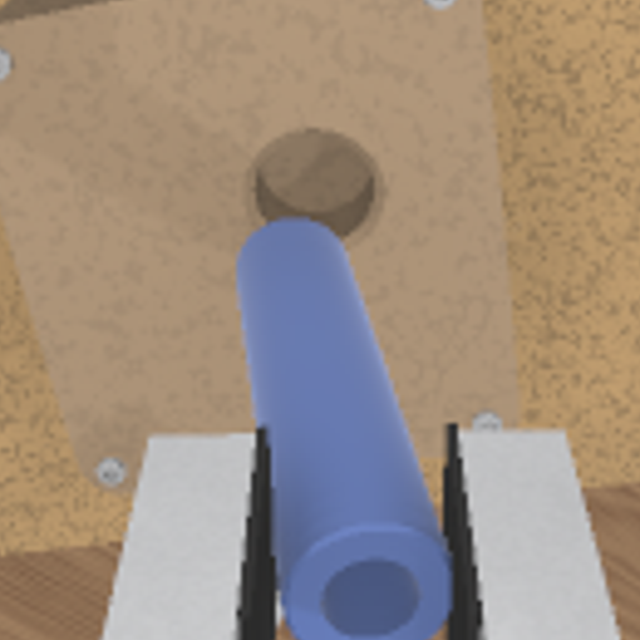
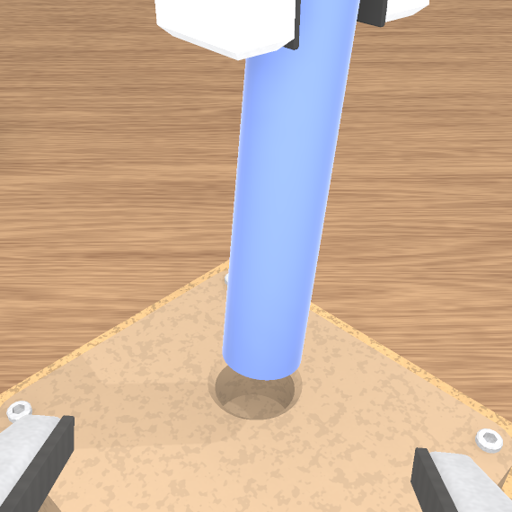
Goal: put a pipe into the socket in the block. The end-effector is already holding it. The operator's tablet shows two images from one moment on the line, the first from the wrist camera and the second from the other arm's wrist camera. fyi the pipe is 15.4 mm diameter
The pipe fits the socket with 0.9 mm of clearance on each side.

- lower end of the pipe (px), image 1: [292, 271]
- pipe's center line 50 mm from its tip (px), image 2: [292, 97]
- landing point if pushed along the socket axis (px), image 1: [295, 227]
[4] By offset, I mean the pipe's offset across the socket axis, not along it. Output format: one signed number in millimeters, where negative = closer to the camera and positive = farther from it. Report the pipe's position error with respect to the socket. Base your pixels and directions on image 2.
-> -6
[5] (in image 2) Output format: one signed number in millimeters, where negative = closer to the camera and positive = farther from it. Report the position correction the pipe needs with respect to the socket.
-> 6
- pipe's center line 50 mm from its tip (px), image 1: [338, 464]
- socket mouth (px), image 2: [254, 381]
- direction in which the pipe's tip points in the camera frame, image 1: [-0.13, -0.57, 0.81]
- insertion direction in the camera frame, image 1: [0.00, -0.62, 0.78]
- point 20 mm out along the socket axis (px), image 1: [311, 254]
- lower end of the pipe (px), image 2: [261, 353]
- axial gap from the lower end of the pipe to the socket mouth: 0.015 m
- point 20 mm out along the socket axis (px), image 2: [257, 312]
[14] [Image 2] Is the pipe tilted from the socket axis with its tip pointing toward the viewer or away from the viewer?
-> toward
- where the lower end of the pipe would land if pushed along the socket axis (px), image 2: [259, 402]
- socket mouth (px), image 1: [314, 195]
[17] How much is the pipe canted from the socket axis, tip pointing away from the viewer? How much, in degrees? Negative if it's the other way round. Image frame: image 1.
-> +4
